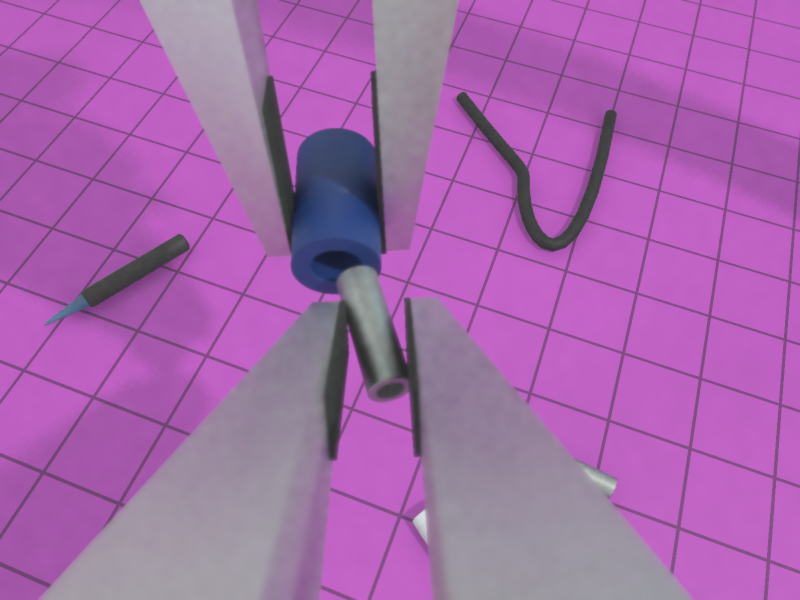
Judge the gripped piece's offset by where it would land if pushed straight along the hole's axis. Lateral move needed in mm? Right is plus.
-4.5 mm
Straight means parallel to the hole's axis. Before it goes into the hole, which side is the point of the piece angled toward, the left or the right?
It's angled toward the left.
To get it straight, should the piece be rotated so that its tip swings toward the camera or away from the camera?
Toward the camera
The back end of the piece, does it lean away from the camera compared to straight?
No
